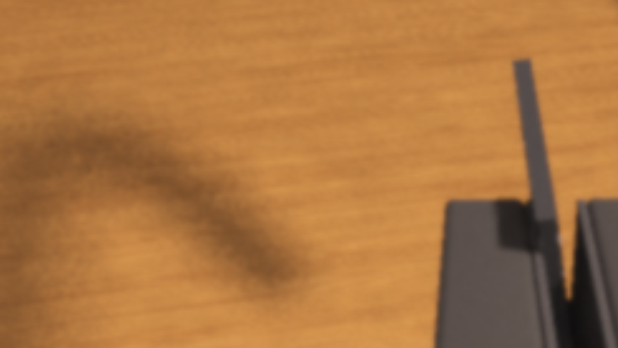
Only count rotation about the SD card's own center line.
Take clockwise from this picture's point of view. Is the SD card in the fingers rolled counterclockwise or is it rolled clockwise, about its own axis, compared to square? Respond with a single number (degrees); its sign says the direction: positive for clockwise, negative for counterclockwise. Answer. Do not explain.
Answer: -9
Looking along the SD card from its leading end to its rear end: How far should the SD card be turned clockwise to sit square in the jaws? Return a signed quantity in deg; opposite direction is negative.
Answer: -9
